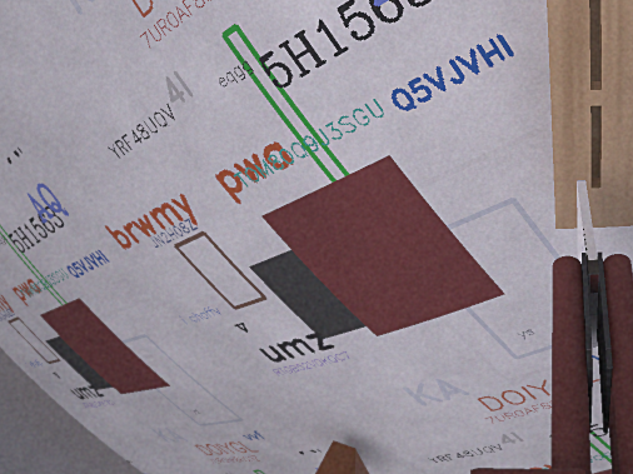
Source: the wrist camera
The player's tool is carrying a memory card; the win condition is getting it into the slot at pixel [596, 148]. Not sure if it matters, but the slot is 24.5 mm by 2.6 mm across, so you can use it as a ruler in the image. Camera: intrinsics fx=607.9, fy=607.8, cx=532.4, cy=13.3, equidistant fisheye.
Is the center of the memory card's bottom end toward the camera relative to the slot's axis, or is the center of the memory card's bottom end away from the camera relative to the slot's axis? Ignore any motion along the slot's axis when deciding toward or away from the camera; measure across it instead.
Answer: Away
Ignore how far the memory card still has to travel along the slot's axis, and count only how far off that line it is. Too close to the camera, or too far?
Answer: Too far.
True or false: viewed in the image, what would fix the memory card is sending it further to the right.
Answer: True
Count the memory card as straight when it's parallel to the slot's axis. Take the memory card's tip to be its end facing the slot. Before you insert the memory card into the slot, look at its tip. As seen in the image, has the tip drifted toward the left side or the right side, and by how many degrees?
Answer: The left side, 2 degrees
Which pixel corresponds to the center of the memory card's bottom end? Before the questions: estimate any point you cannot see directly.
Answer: [581, 218]
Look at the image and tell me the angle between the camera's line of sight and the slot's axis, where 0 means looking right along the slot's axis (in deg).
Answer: 33°
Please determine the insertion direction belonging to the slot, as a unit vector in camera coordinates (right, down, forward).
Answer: [0.03, -0.34, 0.94]
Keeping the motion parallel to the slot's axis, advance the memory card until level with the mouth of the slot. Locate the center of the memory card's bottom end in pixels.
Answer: [579, 194]
